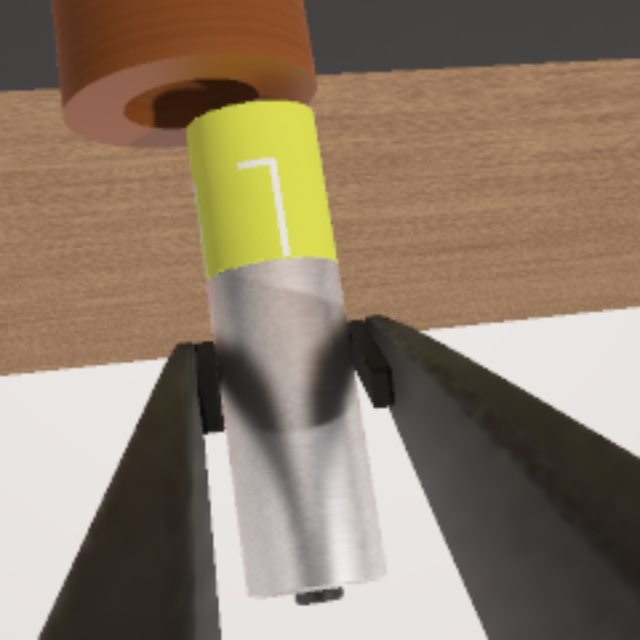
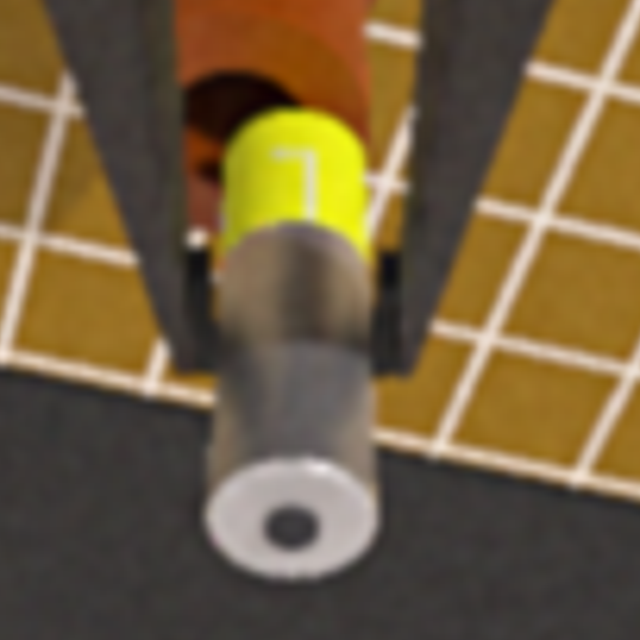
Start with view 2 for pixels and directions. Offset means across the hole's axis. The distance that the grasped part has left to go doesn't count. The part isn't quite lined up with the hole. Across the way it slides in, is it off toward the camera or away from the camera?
away
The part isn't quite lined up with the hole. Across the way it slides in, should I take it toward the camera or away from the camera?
toward
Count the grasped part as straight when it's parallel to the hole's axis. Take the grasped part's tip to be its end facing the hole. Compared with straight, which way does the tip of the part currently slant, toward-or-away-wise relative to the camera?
Toward the camera
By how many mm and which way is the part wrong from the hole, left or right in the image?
6.3 mm right
